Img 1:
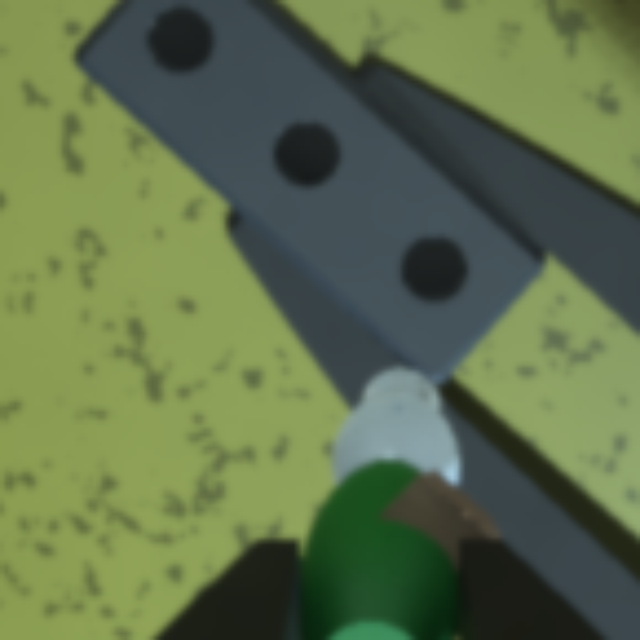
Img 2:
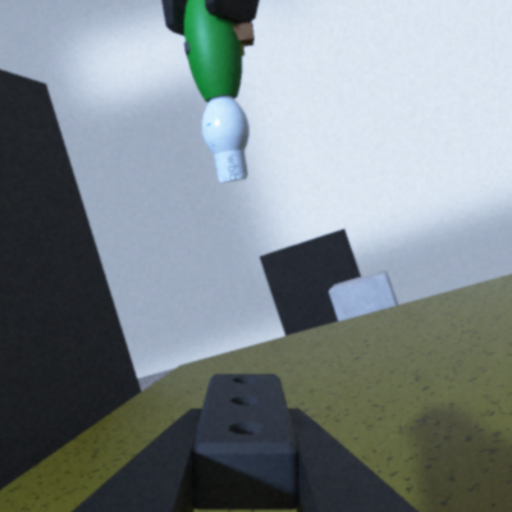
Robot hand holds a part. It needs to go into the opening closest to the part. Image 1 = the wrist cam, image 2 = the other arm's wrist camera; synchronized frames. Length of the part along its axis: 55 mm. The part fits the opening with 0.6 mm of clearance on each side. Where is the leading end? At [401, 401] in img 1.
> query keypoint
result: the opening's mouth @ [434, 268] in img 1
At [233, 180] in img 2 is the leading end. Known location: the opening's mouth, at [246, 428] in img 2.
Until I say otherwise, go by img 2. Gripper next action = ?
Tilt the part's rear end 8.5° right and 2.9° to the far side, pivoting on its leading end. Shift the part 4 mm right and 4 mm to the near side. Then slide it straight in.
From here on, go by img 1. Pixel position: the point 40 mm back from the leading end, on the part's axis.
[381, 583]
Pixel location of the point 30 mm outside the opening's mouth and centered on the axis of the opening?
[440, 317]
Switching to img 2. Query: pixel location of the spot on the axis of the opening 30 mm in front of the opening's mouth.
[246, 319]
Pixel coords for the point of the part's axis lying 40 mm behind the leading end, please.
[213, 44]
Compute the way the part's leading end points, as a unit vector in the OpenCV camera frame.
[0.15, 0.99, 0.01]
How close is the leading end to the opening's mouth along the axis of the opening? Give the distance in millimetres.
69 mm
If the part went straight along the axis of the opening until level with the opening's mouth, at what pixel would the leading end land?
[233, 422]
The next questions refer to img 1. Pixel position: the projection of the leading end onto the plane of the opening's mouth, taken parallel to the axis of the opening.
[396, 267]
